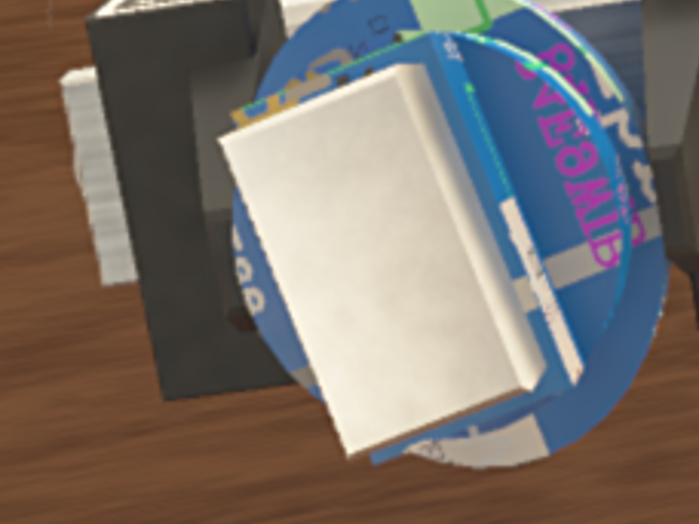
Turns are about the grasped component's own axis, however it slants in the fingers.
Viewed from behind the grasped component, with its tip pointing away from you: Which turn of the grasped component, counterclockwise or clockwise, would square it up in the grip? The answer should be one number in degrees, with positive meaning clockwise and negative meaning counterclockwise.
-13.9
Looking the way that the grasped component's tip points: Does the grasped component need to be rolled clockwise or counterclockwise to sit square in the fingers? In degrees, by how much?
13.9° counterclockwise
